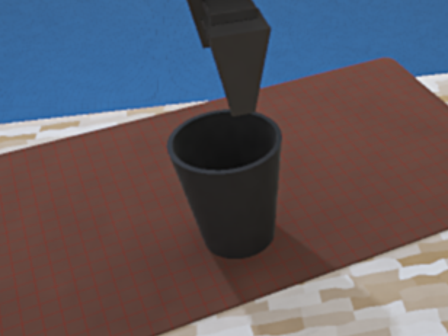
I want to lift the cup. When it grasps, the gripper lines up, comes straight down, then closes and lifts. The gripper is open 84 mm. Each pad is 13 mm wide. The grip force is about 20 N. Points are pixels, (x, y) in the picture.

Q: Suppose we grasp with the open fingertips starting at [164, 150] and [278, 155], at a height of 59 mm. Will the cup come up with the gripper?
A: No.
